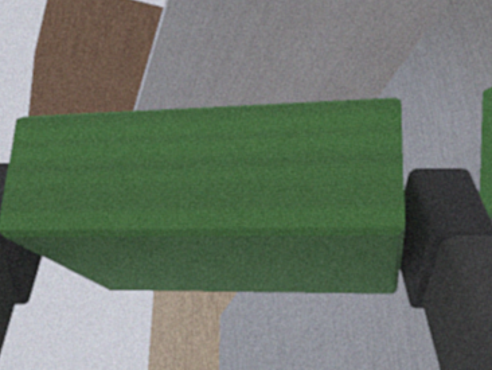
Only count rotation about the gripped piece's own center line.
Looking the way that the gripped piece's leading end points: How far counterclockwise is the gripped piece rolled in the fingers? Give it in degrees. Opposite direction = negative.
13.2
